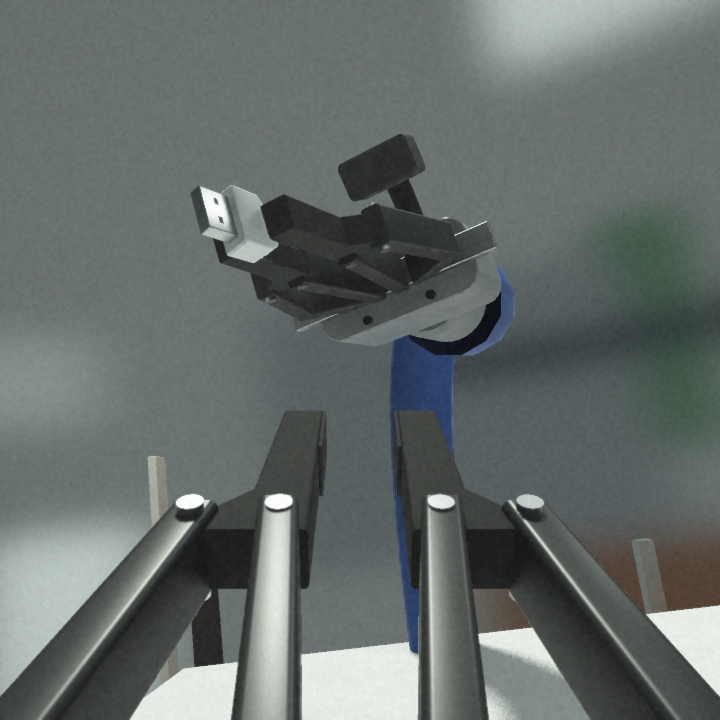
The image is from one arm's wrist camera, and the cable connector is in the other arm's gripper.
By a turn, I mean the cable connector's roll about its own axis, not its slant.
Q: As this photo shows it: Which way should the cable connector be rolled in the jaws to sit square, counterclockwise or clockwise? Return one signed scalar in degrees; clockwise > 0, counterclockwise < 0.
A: 4.8

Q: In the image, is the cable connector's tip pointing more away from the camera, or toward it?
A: Toward
